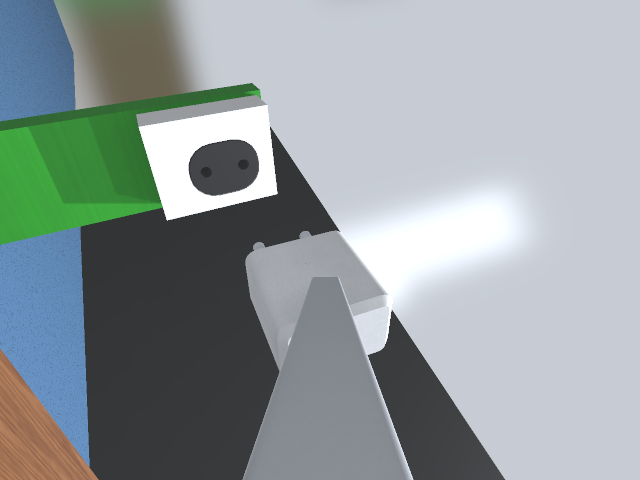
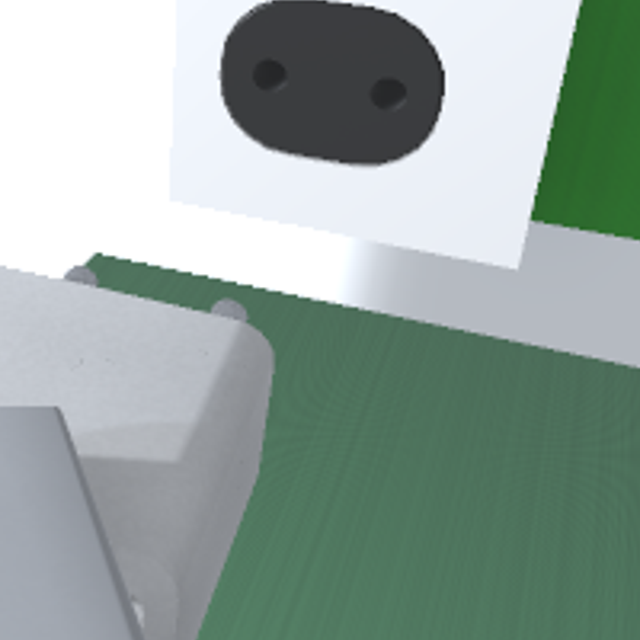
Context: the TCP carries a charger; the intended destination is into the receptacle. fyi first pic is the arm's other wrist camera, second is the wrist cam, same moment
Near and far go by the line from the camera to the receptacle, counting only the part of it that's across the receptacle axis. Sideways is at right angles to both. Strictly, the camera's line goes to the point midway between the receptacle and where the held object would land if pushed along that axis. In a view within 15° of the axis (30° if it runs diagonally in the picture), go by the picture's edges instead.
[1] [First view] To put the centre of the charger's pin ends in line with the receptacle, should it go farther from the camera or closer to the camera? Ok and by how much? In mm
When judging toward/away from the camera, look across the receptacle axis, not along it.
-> 6 mm closer
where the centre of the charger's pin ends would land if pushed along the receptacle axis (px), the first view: (239, 172)
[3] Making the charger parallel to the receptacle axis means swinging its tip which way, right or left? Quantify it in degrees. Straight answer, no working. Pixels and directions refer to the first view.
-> 1° left
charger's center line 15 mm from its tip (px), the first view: (294, 262)
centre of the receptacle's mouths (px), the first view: (225, 168)
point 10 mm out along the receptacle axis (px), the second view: (313, 114)
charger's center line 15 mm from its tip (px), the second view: (116, 365)
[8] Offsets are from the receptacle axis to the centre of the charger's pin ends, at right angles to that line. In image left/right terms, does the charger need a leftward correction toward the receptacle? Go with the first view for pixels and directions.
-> Yes
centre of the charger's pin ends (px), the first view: (281, 240)
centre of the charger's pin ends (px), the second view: (155, 294)
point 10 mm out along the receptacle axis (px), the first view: (229, 176)
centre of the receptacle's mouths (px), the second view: (328, 85)
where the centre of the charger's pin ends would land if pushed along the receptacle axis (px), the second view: (288, 57)
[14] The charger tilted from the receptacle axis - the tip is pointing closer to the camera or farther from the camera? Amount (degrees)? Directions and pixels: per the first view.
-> 2° closer
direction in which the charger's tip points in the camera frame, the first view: [-0.38, -0.55, 0.74]
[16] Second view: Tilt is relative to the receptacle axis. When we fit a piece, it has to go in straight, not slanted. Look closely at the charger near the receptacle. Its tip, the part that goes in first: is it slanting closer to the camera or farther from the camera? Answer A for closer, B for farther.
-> B
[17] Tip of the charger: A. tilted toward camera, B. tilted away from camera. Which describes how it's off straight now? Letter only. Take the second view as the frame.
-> B
